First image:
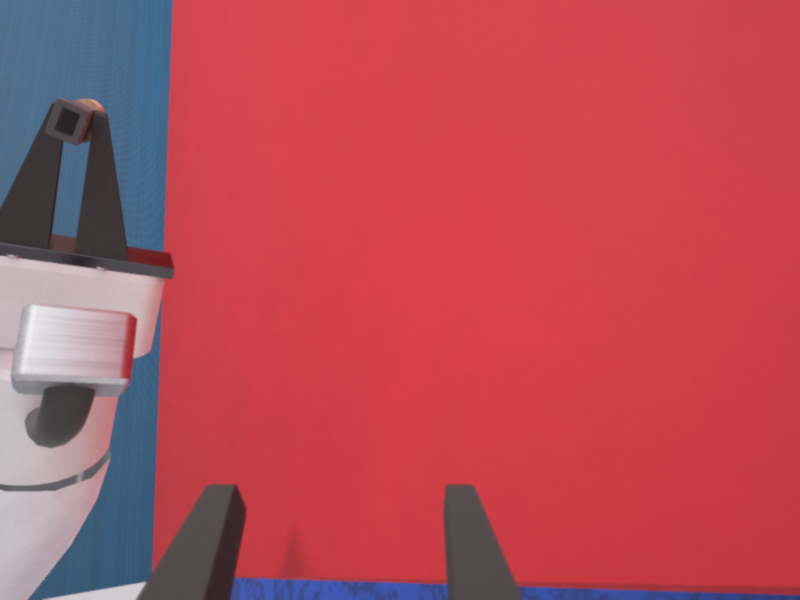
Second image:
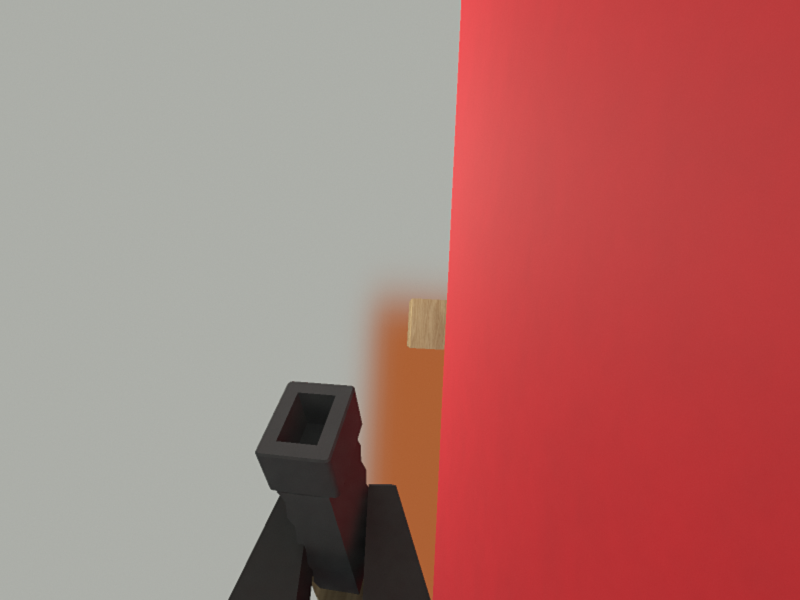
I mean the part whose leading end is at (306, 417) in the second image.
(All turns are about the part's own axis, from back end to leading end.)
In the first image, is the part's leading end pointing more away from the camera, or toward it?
toward
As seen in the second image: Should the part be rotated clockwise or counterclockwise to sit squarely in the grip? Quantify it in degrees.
11° counterclockwise
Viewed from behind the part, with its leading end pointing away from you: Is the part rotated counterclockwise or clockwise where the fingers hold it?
counterclockwise
